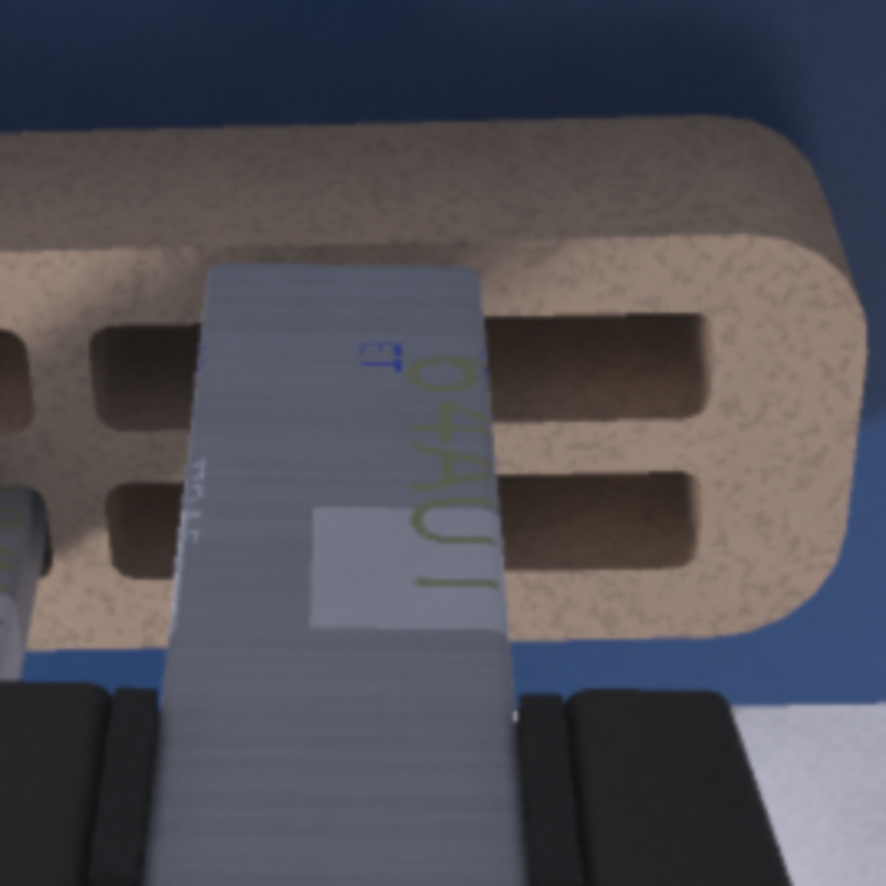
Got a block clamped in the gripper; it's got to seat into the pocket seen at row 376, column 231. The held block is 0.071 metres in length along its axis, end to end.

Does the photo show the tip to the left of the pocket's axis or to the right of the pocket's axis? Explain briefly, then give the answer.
Tip at (343, 306), pocket at (231, 376)
Gap along the axis ≈ 5.5 mm
Pushed straight in, it lands at (344, 269)
Its miss has a component of 107.4 px right
Scale that way ≈ 13.72 px/mm
Offset = 107.4 / 13.72 = 7.8 mm
So: Right

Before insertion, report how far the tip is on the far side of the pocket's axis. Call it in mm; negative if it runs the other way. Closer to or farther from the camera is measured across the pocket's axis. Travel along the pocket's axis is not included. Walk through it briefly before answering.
Tip at (343, 306), pocket at (231, 376)
Gap along the axis ≈ 5.5 mm
Pushed straight in, it lands at (344, 269)
Its miss has a component of 113.0 px to the near side
Scale that way ≈ 12.33 px/mm
Offset = 113.0 / 12.33 = 9.2 mm
So: -9.2

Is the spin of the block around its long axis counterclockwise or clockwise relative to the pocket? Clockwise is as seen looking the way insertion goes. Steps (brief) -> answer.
Across its tip, its midline runs from (218, 304) to (468, 308)
Matched to the pocket, that would run from (219, 309) to (468, 303)
So it's rolled about 2° clockwise
So: Clockwise

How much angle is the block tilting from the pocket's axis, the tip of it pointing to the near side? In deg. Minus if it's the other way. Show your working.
If it were straight, the block would be seen about 28° from end-on
It's seen about 28° from end-on
Its back end leans 28 - 28 = 0°
So: 0
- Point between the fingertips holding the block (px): (337, 771)
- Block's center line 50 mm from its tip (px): (337, 744)
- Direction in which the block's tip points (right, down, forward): [0.01, -0.63, 0.77]
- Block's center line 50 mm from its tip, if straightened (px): (337, 744)
